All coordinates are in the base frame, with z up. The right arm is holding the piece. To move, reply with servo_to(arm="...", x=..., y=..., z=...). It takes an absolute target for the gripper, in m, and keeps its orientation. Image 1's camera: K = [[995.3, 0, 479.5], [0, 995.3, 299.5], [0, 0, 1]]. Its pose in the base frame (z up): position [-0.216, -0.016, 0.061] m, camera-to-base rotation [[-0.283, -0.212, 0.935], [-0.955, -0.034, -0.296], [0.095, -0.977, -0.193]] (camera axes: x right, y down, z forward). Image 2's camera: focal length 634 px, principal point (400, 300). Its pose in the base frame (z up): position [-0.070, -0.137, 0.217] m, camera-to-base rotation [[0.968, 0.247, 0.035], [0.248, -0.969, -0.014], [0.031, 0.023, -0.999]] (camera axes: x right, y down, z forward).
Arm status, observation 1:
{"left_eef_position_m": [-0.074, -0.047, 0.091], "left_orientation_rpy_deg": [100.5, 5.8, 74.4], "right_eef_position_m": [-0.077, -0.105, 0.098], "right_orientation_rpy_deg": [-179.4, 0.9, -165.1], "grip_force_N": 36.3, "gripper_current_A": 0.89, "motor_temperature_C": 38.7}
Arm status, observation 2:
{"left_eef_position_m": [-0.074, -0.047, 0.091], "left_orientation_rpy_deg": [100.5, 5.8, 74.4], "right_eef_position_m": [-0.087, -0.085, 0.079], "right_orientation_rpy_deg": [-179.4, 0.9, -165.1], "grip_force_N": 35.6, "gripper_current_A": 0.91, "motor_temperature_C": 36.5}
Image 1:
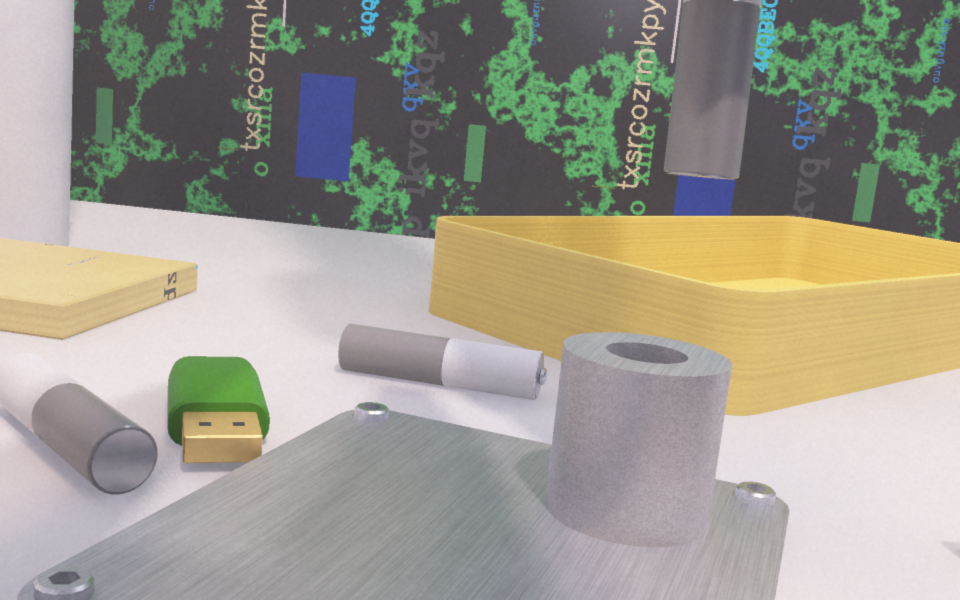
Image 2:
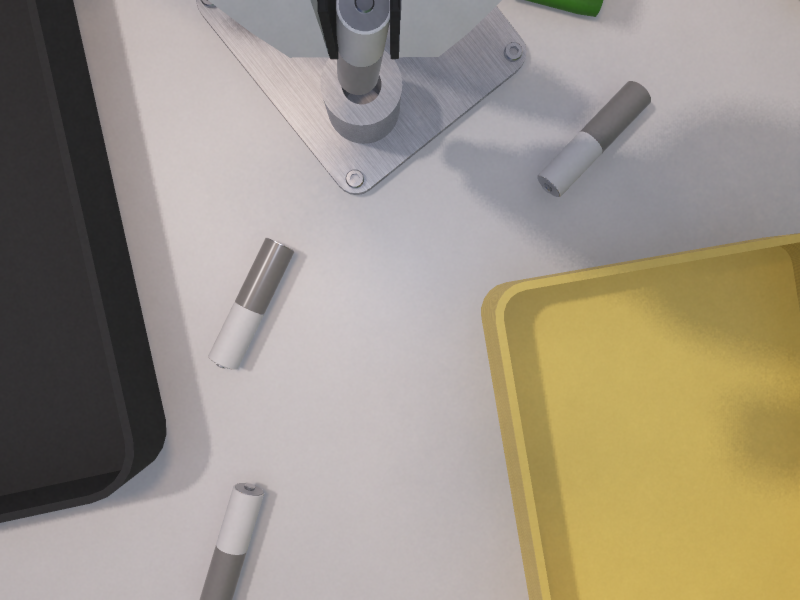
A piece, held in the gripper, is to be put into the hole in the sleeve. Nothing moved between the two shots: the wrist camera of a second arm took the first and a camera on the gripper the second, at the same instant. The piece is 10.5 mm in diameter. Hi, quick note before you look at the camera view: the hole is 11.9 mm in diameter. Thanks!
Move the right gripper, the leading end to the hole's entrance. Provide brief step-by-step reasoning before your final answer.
Now at [-0.087, -0.085, 0.079]
Move by [-0.001, 0.005, -0.026]
x: -0.087 - 0.001 = -0.088
y: -0.085 + 0.005 = -0.080
z: 0.079 - 0.026 = 0.053
So: servo_to(arm="right", x=-0.088, y=-0.080, z=0.053)
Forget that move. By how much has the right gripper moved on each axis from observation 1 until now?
[-0.010, 0.020, -0.019]
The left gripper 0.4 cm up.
servo_to(arm="left", x=-0.074, y=-0.047, z=0.095)
